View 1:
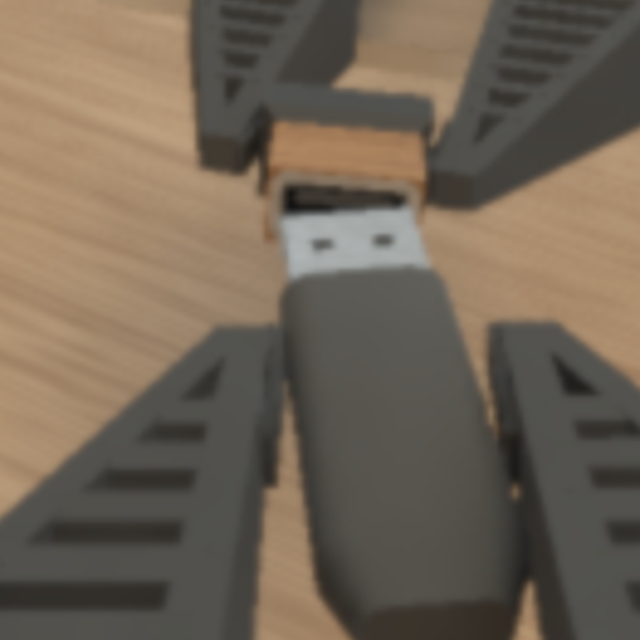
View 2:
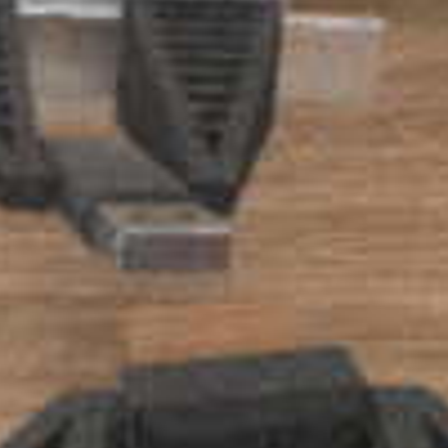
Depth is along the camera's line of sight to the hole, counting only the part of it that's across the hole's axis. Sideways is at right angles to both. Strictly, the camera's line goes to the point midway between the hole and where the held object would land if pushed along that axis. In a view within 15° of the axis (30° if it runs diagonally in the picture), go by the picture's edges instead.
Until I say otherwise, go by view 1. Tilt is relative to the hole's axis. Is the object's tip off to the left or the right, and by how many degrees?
The left, 7°
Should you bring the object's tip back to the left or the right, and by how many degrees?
The right, 7°
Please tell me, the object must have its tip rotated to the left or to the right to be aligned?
To the right.
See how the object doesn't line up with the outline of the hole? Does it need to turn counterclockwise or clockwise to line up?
clockwise
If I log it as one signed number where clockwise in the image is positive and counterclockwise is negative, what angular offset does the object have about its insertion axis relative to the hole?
-7°
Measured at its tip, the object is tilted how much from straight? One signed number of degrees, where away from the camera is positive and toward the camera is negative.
-6°
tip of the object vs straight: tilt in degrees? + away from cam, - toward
-6°
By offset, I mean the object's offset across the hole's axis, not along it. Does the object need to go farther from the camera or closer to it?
Farther from the camera, by 4 mm.
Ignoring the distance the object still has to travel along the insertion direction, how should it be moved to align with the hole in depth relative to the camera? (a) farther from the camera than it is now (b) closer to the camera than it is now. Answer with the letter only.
a
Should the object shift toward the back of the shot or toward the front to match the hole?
Toward the back
